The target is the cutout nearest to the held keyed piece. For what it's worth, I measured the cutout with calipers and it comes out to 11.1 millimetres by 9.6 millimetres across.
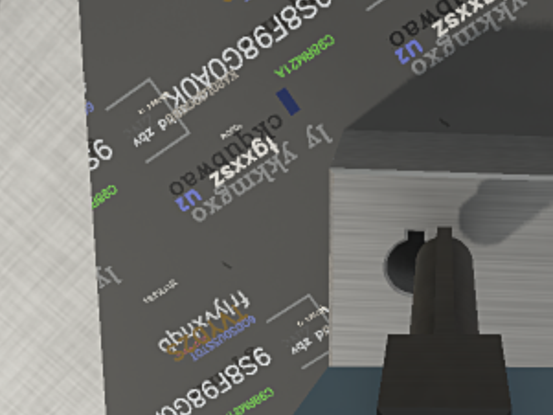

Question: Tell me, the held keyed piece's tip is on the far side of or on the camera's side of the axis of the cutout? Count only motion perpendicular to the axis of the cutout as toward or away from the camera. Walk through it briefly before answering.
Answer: Tip at (444, 263), cutout at (414, 267)
Gap along the axis ≈ 7.4 mm
Pushed straight in, it lands at (444, 249)
Its miss has a component of 19.4 px towards the camera
Scale that way ≈ 5.71 px/mm
Offset = 19.4 / 5.71 = 3.4 mm
Answer: camera's side

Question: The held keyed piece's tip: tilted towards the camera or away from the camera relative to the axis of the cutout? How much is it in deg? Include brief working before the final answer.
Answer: If it were straight, the held keyed piece would be seen about 18° from end-on
It's seen about 15° from end-on
Its rear end leans 18 - 15 = 3° towards the camera, so its tip points away from the camera
Answer: 3° away
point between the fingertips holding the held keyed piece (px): (444, 398)
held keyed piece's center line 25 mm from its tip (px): (444, 308)
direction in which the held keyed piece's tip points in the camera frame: [0.03, -0.29, 0.96]
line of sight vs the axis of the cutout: 19°
